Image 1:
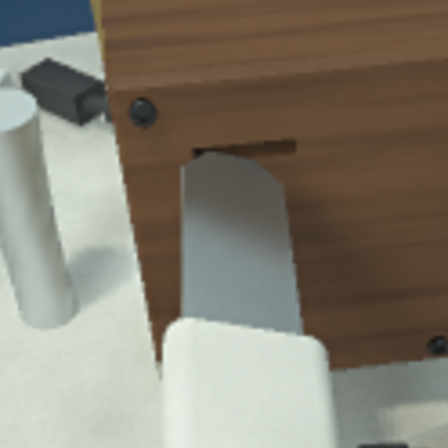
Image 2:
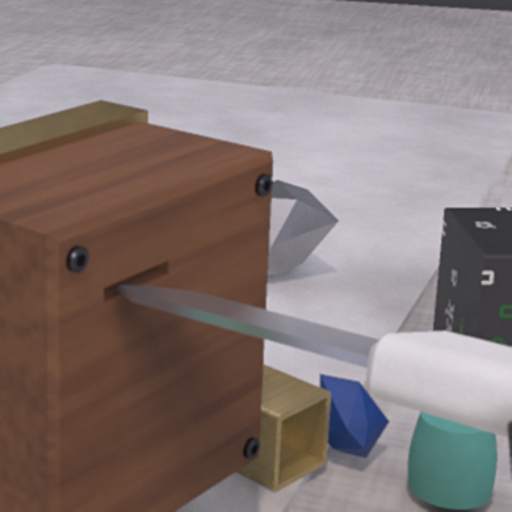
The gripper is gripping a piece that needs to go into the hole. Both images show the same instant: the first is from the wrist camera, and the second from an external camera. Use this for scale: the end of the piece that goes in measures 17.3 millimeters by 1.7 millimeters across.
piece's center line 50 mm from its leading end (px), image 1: (242, 324)
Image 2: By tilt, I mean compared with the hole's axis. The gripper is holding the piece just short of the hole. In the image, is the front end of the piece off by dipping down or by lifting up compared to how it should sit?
down
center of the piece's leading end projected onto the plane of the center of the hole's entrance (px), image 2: (127, 286)
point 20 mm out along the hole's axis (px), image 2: (225, 310)
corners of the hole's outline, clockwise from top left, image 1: (192, 149), (296, 138), (297, 153), (193, 164)
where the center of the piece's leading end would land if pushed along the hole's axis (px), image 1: (230, 153)
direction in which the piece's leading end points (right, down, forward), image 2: [-0.70, -0.15, 0.70]
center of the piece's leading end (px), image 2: (133, 288)
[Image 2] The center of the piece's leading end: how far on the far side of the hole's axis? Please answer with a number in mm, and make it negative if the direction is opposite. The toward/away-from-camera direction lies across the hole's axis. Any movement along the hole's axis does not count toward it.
-2.3
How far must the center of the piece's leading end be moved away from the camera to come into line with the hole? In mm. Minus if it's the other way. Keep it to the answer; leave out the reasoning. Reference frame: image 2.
2.3
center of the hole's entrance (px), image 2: (136, 281)
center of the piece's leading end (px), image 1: (231, 157)
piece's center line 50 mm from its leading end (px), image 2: (369, 352)
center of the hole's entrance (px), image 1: (245, 151)
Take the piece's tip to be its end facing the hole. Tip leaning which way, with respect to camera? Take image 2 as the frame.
Away from the camera.
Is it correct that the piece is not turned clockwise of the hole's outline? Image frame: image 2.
No
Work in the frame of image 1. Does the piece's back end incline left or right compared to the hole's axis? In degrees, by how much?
left, 3 degrees
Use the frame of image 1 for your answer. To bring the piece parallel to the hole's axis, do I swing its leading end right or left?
left
